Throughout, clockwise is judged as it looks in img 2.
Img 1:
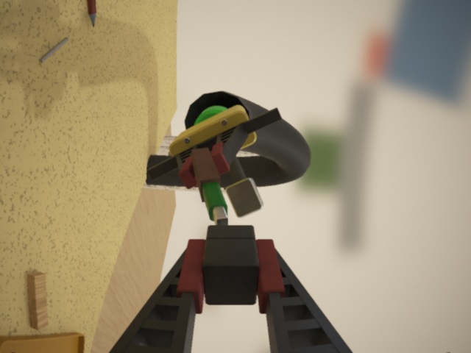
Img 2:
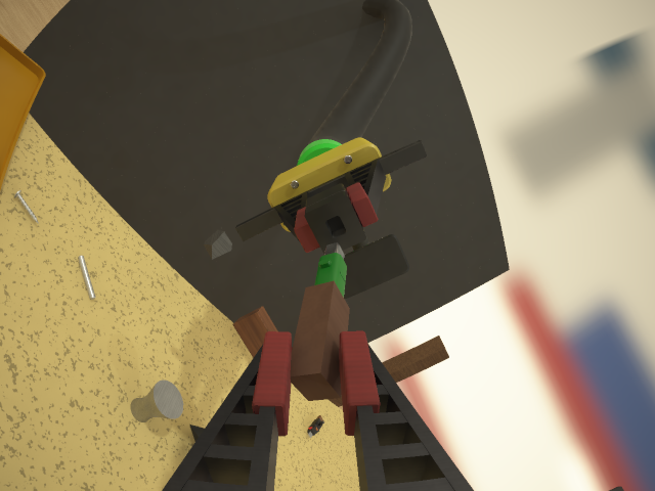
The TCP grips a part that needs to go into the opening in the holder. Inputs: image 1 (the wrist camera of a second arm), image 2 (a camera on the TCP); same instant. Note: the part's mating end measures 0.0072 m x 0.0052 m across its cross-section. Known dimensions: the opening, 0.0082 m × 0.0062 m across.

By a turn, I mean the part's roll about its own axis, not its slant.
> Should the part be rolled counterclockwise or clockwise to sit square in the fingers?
clockwise

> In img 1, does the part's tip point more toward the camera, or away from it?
toward
